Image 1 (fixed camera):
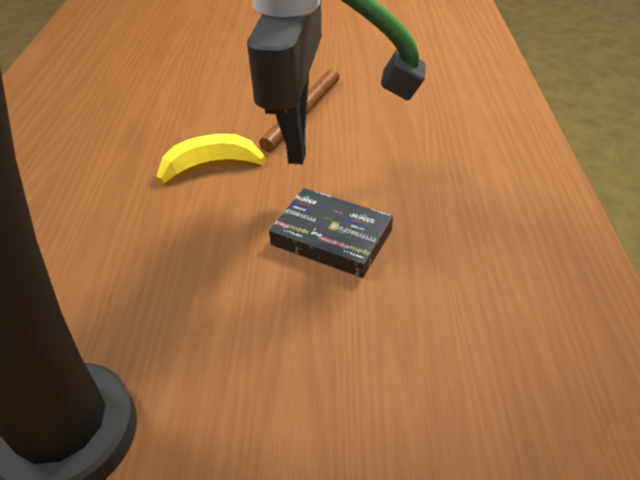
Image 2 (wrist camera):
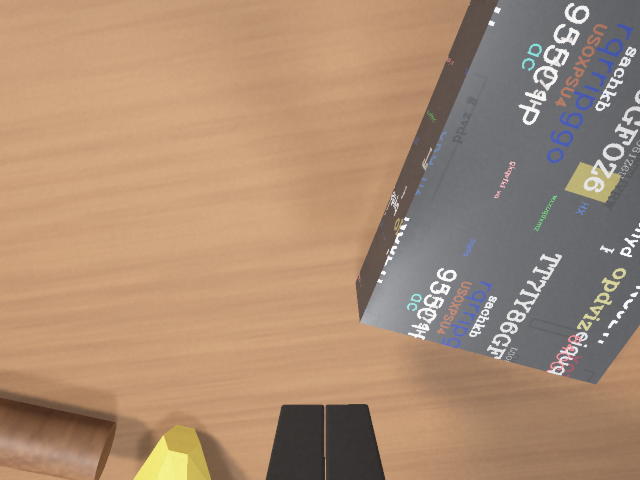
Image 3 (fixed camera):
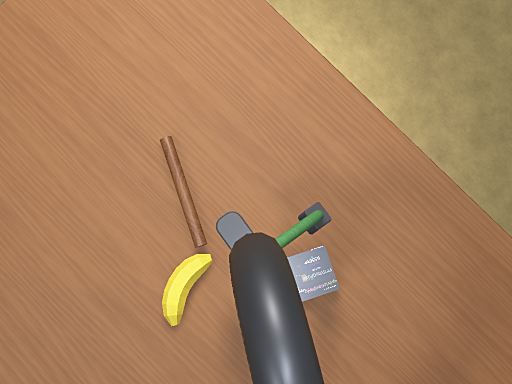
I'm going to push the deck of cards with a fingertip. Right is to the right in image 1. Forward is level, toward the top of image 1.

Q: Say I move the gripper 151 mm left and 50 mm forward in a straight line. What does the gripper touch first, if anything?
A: Nothing
